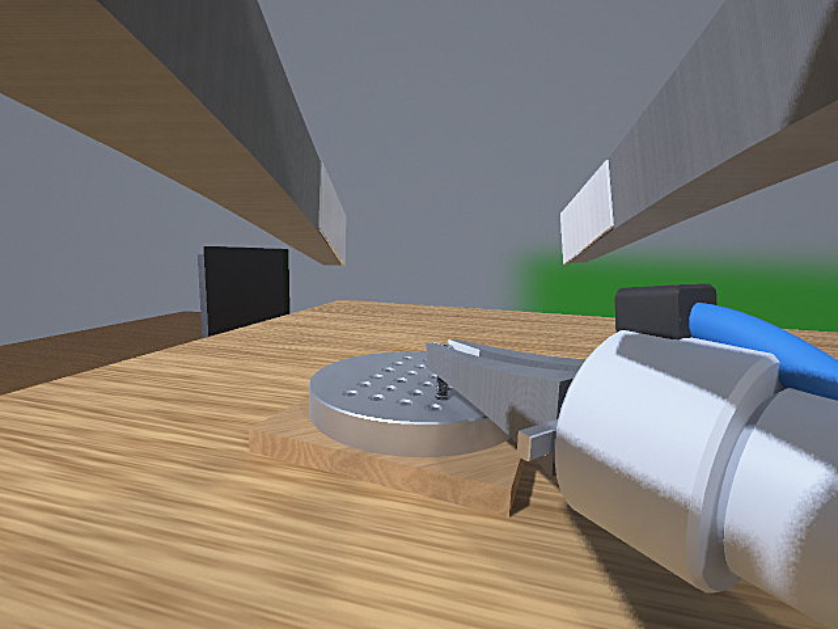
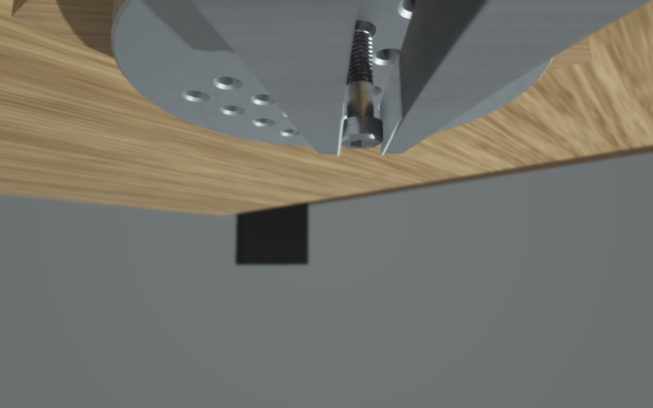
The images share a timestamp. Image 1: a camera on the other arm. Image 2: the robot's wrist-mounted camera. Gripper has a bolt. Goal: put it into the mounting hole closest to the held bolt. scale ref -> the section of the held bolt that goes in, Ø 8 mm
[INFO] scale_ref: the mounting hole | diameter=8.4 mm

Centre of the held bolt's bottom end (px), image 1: [441, 395]
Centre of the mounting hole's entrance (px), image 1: [443, 397]
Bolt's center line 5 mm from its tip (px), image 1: [442, 387]
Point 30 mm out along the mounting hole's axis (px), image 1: [444, 351]
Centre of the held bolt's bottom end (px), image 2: [358, 36]
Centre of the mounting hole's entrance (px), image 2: [357, 31]
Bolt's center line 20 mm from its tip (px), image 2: [360, 101]
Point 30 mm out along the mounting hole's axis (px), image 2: [360, 130]
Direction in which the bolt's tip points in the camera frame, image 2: [-0.01, -0.99, 0.15]
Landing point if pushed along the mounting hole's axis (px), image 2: [358, 33]
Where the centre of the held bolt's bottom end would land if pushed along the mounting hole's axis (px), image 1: [441, 396]
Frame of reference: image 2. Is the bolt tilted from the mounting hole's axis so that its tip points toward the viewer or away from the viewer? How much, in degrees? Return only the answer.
0°
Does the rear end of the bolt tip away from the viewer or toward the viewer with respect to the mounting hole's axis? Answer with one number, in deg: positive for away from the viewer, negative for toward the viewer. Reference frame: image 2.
0
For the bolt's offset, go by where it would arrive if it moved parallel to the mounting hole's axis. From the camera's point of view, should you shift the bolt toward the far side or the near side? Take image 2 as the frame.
The near side
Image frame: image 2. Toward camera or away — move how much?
1.1 mm toward the camera.
